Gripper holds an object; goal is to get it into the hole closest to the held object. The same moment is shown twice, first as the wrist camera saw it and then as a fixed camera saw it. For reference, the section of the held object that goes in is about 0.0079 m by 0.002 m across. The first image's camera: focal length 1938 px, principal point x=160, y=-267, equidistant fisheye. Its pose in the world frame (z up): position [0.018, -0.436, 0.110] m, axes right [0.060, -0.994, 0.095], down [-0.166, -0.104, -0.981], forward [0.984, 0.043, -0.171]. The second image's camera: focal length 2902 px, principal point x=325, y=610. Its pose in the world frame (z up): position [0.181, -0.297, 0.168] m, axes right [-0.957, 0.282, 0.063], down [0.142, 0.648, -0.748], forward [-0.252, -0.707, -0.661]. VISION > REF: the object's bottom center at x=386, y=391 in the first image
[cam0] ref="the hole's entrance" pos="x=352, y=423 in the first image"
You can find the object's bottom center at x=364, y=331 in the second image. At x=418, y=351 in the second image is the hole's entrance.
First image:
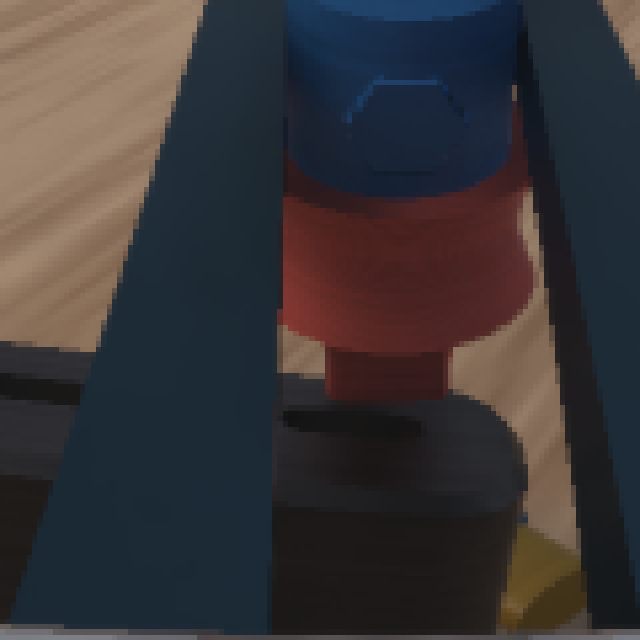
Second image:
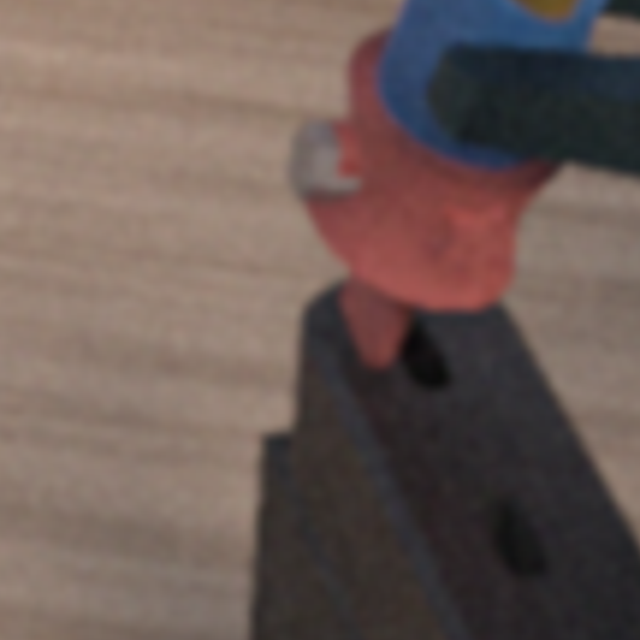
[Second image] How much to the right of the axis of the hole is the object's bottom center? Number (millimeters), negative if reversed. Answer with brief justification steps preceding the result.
Bottom at x=364, y=331, hole at x=418, y=351
Gap along the axis ≈ 0.7 mm
Pushed straight in, it lands at x=363, y=339
Its miss has a component of 55.7 px to the left
Scale that way ≈ 14.54 px/mm
Offset = 55.7 / 14.54 = 3.8 mm
Final answer: -3.8

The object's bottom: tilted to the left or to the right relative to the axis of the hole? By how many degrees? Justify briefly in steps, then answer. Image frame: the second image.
Bottom at x=364, y=331
20 mm back along its center line: x=462, y=97
If it were straight, that would be at x=386, y=78
The difference has a component of 77.3 px to the right
At about 15.58 px/mm, that's 77.3 / 15.58 = 5.0 mm
Its top leans asin(5.0 / 20) = 14° that way, so its bottom points to the left
Final answer: Left, 14°

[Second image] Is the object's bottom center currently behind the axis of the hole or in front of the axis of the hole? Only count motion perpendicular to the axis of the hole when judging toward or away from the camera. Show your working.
The second image: bottom at x=364, y=331, hole at x=418, y=351
The first image: bottom at x=386, y=391, hole at x=352, y=423
Let g be the gap along the axis, d the offset away from the second image's camera, and s the offset to the right in the second image
s ≈ -3.8 mm
In the second image it looks 1.0 mm out along the axis: 0.81 g + 0.59 d + 0.01 s = 1.0
In the first image it looks 1.8 mm across the axis (right is positive): 0.97 d - 0.25 s = 1.8
Solving: g = 0.6 mm, d = 0.9 mm
Final answer: Behind
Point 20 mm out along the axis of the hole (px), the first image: x=397, y=124
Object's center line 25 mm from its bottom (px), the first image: x=401, y=56
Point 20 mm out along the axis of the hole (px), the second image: x=444, y=100
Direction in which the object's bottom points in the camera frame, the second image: [-0.31, 0.69, 0.66]
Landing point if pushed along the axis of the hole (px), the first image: x=385, y=400

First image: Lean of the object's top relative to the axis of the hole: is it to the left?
Yes

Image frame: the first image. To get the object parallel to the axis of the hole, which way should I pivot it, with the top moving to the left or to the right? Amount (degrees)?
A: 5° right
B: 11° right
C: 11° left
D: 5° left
A

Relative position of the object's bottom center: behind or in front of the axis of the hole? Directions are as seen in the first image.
Behind
